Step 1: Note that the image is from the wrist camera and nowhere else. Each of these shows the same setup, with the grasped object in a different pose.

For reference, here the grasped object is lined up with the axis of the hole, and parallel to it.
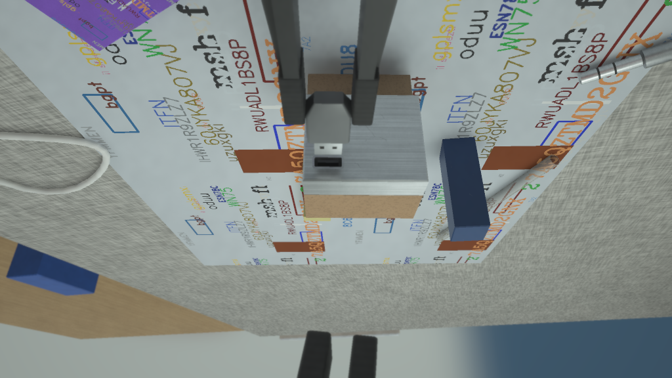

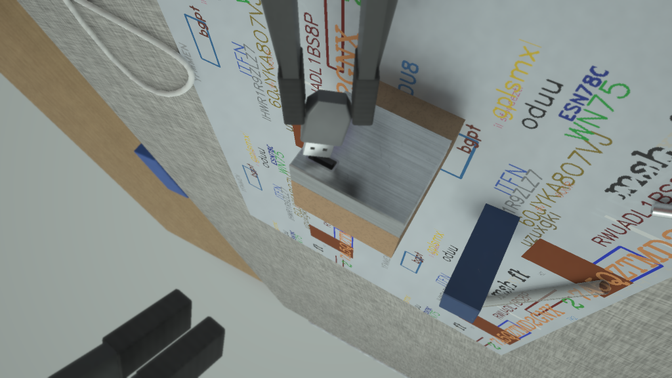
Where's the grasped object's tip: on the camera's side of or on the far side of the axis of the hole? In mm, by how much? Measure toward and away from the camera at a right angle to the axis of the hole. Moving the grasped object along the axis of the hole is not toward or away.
Far side, 1.0 mm

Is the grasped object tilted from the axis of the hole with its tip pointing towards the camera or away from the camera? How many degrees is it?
Towards, 2°

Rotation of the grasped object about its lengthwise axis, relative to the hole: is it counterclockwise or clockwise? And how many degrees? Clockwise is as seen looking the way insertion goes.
Counterclockwise, 31°

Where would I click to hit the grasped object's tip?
(316, 152)

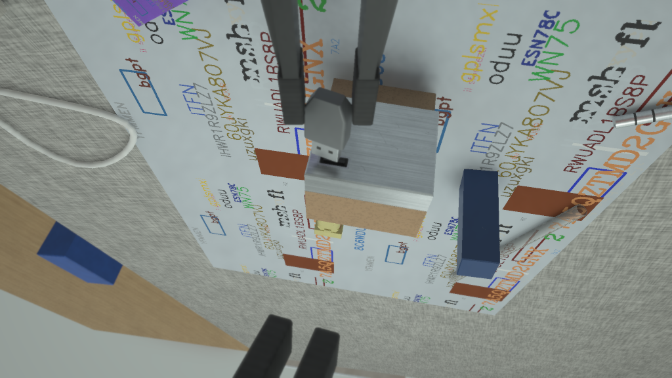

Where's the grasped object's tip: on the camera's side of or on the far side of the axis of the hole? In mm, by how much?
Camera's side, 1.0 mm

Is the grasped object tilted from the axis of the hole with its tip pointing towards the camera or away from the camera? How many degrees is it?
0°

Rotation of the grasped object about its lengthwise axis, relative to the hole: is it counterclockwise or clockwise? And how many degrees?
Clockwise, 12°

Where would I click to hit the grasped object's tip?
(326, 154)

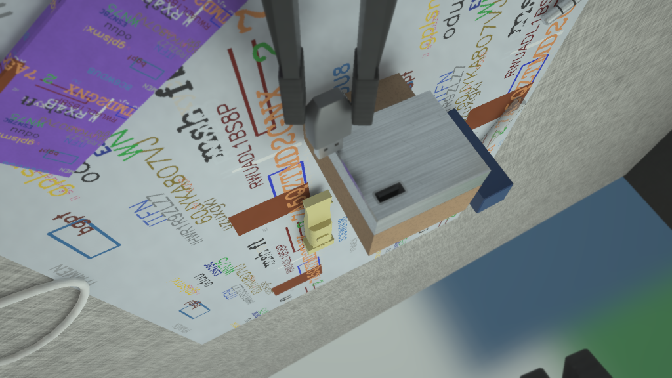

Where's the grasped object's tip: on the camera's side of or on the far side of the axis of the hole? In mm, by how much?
Far side, 16.0 mm

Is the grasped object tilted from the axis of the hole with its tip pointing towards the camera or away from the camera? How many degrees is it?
0°

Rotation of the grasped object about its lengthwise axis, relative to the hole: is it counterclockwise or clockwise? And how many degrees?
Counterclockwise, 4°

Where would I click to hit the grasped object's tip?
(328, 150)

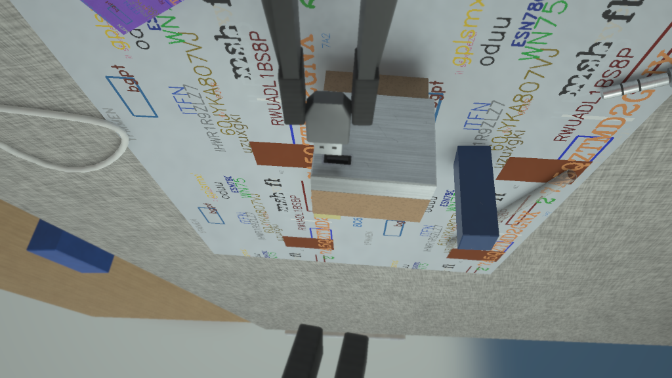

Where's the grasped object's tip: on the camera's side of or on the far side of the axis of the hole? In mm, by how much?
Camera's side, 1.3 mm

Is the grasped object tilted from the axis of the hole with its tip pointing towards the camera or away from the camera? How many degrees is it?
0°

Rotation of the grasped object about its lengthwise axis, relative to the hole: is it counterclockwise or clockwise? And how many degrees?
Counterclockwise, 2°

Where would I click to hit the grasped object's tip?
(328, 150)

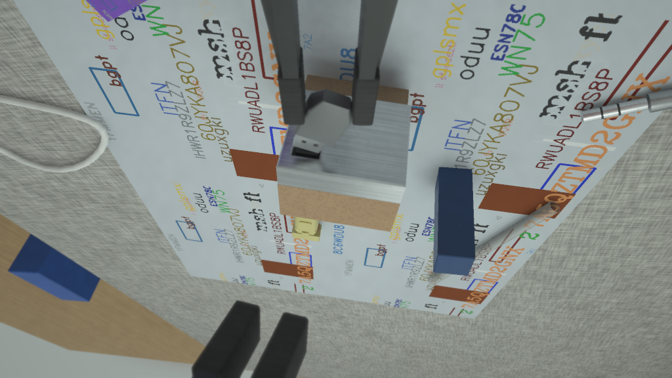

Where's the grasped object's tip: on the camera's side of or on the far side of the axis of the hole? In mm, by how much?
0.0 mm

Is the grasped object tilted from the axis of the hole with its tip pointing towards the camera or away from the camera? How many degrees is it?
Away, 9°

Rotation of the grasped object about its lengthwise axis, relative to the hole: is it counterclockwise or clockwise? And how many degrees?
Counterclockwise, 4°

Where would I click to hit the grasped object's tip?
(306, 145)

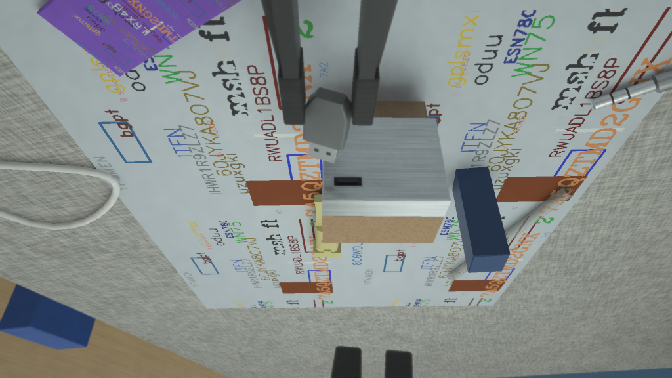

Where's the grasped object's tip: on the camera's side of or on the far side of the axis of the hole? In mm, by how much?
Far side, 4.5 mm

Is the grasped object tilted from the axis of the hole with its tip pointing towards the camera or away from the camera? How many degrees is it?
0°

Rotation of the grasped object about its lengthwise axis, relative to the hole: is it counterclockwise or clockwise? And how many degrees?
Clockwise, 16°

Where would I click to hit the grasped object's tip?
(322, 156)

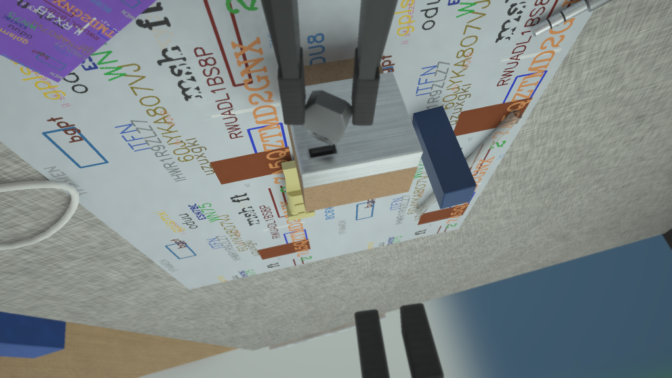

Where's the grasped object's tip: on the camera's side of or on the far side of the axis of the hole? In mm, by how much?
Far side, 2.2 mm

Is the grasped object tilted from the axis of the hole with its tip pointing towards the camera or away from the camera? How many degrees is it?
Away, 14°

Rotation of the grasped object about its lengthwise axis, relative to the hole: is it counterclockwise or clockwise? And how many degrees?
Clockwise, 34°

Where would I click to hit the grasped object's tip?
(321, 136)
